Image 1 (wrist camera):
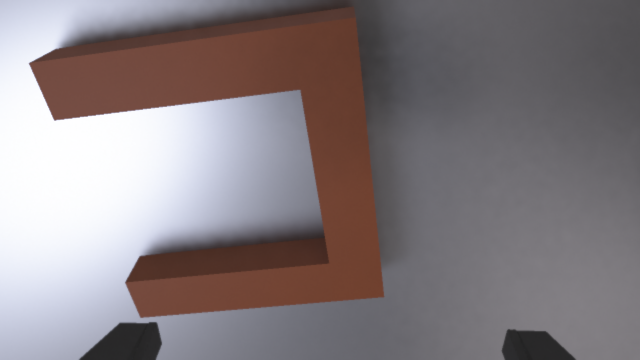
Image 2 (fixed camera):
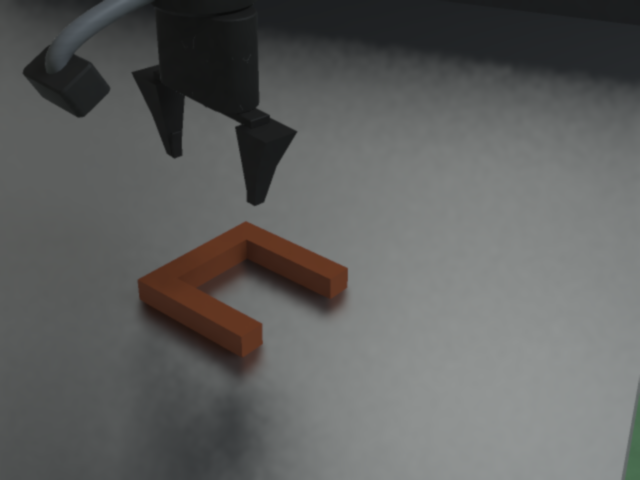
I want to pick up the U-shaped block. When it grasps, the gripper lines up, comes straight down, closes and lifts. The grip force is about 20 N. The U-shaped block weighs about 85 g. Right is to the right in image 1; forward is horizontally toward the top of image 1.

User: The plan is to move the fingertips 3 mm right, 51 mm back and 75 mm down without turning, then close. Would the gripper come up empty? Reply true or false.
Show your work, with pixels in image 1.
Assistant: Open fingertips: (239, 285) and (438, 289)
Their height above the table: 4 mm
Way in: a finger hits the U-shaped block at (233, 308).
Answer: true

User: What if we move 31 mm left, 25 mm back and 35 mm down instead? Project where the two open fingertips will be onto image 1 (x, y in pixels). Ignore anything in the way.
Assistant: (112, 303) and (366, 308)
